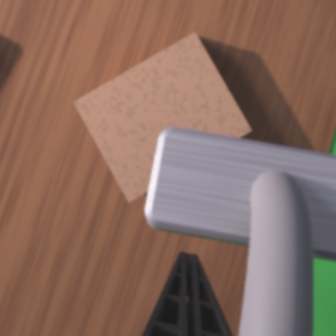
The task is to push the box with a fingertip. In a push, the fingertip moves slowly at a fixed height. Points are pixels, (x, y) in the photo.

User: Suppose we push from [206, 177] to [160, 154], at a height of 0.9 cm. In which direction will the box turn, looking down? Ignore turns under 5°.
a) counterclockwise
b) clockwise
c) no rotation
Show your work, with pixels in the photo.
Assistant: In the photo, it goes mostly left.
The center of mass is at [163, 113].
The push's line passes below the center of mass.
Pushing left, below the center of mass, turns it clockwise.
Answer: b
